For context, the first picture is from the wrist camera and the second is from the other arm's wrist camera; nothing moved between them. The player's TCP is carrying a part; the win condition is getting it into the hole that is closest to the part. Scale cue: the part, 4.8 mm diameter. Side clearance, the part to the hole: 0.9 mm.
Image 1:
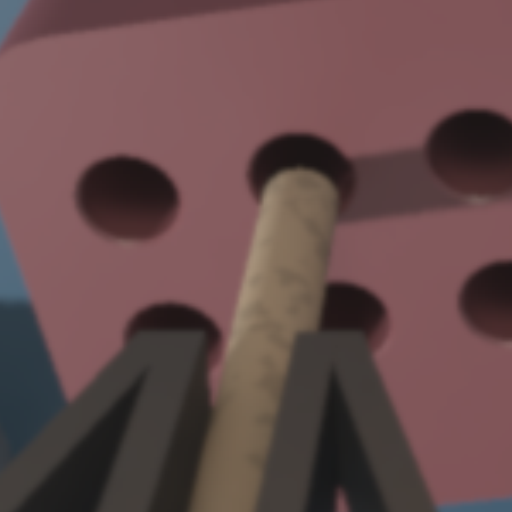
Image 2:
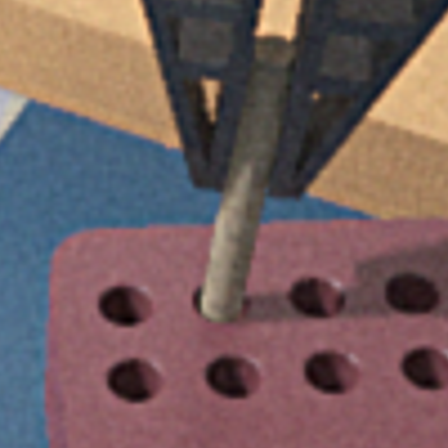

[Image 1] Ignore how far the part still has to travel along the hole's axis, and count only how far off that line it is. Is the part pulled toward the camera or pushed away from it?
pushed
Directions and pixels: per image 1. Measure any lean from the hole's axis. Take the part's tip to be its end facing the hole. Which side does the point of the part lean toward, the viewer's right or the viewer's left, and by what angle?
The viewer's left, 2.1°
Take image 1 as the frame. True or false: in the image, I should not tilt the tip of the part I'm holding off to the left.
True
